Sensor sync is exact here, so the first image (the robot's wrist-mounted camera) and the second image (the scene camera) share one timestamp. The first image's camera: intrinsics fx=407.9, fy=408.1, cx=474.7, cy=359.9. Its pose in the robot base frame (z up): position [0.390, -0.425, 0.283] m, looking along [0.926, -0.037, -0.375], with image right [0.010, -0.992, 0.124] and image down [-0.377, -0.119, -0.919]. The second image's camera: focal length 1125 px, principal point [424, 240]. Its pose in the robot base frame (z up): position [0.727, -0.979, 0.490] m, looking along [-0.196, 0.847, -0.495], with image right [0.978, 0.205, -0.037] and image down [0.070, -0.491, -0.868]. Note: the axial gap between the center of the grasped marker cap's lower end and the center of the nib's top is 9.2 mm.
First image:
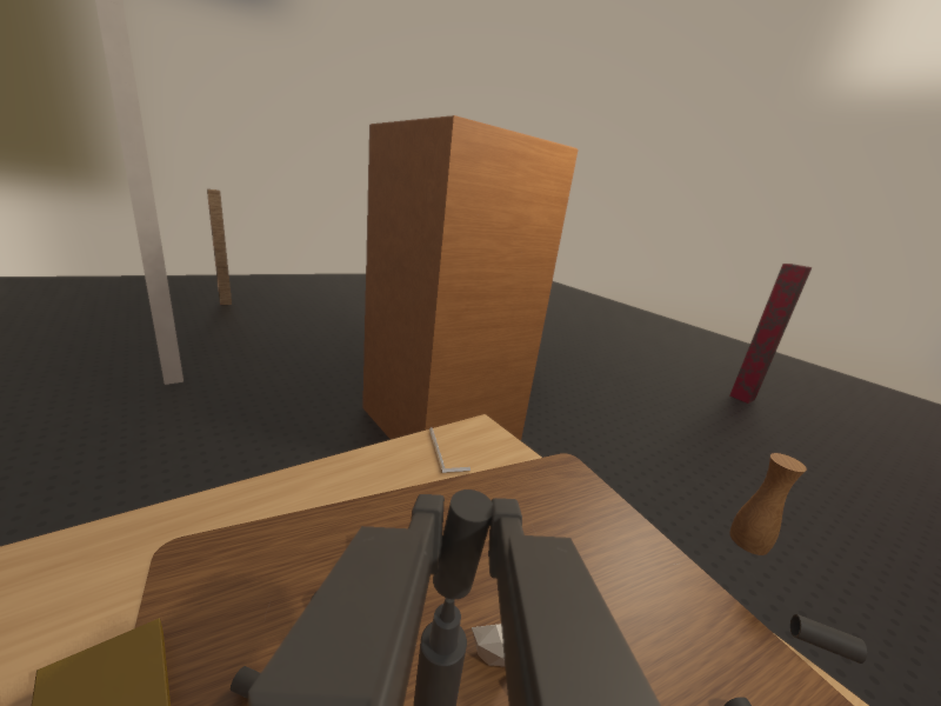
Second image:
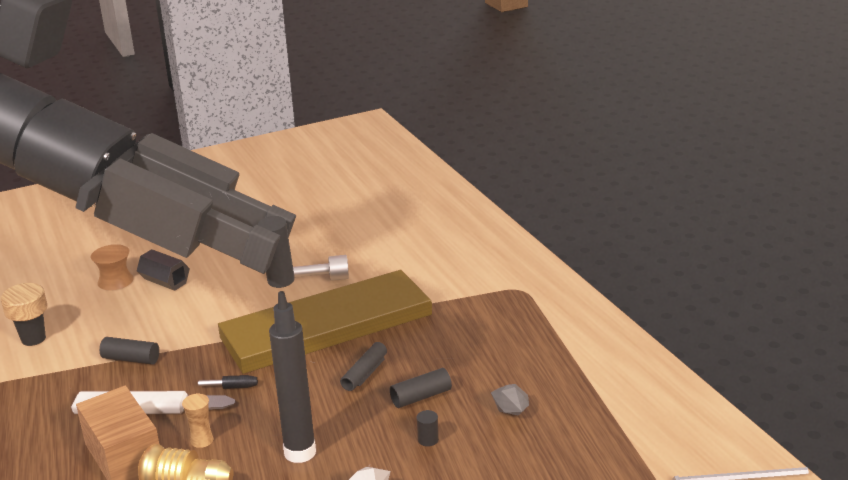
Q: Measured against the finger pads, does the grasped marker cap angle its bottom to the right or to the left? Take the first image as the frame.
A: left
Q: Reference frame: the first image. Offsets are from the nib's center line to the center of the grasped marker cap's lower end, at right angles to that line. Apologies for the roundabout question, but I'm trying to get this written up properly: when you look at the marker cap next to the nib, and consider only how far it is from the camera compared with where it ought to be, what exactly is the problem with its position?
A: It's too far from the camera
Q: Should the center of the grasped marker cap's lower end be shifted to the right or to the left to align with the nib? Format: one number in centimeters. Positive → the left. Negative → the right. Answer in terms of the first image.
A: 0.0
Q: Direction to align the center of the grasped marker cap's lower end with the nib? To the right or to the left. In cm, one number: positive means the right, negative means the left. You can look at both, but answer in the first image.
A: 0.0
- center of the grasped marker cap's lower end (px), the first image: [452, 581]
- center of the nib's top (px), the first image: [449, 598]
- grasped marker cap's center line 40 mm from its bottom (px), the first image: [471, 506]
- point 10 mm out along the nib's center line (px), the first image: [452, 581]
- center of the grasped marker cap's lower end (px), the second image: [281, 280]
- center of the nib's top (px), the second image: [281, 292]
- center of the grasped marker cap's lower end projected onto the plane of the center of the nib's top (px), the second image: [282, 292]
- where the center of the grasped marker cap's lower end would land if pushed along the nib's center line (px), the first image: [450, 596]
